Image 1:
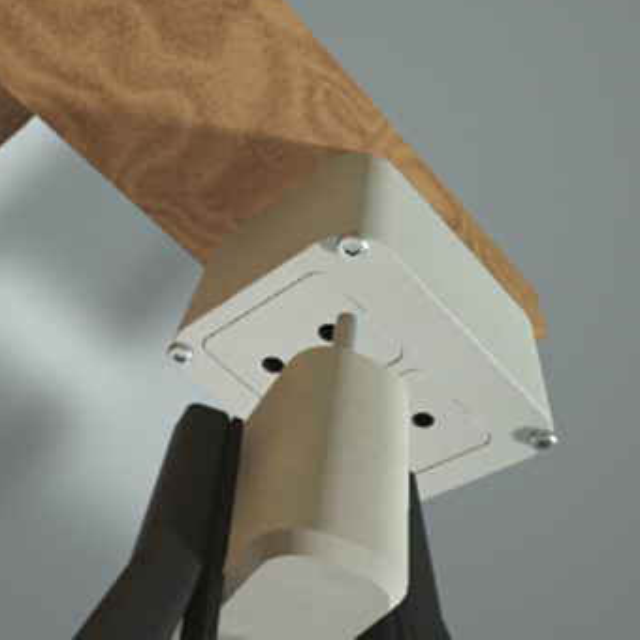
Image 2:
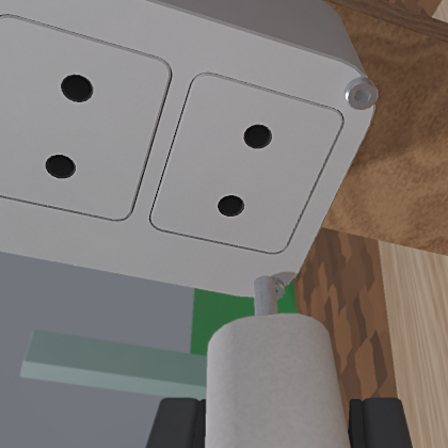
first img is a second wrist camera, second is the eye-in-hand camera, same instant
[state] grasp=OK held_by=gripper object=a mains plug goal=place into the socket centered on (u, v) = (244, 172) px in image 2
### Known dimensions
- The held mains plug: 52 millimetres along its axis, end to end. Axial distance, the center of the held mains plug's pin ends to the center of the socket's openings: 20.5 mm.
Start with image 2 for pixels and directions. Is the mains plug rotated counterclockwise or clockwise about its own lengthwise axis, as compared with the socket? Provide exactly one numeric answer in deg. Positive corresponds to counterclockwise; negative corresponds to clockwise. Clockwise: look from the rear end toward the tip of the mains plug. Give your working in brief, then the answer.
Across its tip, its midline runs from (255, 315) to (275, 314)
Matched to the socket, that would run from (256, 313) to (275, 316)
So it's rolled about 21° counterclockwise
So: 21

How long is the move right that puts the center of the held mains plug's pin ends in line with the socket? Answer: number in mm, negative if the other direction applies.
-2.6

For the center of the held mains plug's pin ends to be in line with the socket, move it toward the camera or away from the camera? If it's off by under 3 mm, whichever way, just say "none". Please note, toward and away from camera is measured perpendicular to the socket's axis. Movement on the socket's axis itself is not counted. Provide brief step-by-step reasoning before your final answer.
Image 2: tip at (265, 314), socket at (244, 172)
Image 1: tip at (324, 348), socket at (300, 349)
Let g be the gap along the axis, d the offset away from image 2's camera, and s the offset to the right in image 2
s ≈ 2.6 mm
In image 2 it looks 30.4 mm out along the axis: 0.56 g + 0.83 d - 0.01 s = 30.4
In image 1 it looks -1.1 mm out along the axis: 0.72 g - 0.66 d - 0.22 s = -1.1
Solving: g = 20.3 mm, d = 23.0 mm
So: toward
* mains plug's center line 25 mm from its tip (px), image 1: (307, 455)
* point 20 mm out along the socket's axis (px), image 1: (287, 415)
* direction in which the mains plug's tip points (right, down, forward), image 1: [0.11, -0.51, 0.85]
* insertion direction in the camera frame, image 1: [0.11, -0.51, 0.85]
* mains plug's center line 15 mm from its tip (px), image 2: (270, 373)
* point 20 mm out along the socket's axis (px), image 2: (247, 230)
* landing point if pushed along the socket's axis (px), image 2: (260, 251)
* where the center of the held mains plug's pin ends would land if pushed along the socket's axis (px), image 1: (334, 283)
